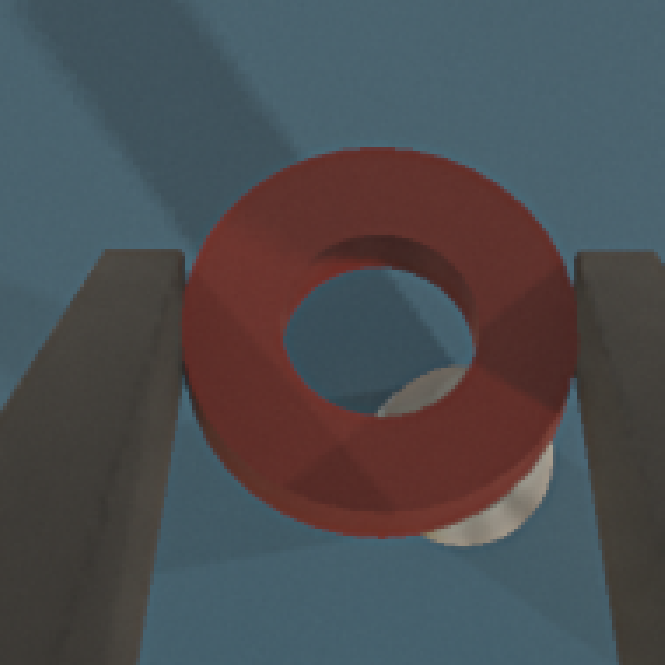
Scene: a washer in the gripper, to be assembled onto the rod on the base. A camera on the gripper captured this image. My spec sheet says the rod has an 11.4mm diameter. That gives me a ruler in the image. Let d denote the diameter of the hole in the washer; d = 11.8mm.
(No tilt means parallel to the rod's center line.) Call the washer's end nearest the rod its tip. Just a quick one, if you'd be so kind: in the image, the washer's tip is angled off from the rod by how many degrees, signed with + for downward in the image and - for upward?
+21°
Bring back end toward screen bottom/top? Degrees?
Toward screen bottom, 21°
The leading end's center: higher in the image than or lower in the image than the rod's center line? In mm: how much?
Higher, 6 mm
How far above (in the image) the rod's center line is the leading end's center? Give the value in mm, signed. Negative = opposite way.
6
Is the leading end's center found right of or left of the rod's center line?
Left
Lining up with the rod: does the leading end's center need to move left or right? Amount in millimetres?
Right, 6 mm
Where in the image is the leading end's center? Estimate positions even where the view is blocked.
(378, 355)
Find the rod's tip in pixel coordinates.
(465, 455)
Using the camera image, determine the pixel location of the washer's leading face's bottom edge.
(380, 539)
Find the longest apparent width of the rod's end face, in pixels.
118 px
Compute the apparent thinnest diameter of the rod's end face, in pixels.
116 px
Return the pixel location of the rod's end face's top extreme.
(464, 396)
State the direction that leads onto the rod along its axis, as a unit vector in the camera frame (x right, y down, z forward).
[0.00, 0.09, 1.00]
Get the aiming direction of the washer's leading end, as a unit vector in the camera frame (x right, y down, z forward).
[-0.02, 0.44, 0.90]
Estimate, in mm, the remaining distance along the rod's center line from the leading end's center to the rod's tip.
Unclear from nearly end-on: about 0 to 8 mm. A look from the side would settle it.
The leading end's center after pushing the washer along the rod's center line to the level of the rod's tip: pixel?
(376, 357)
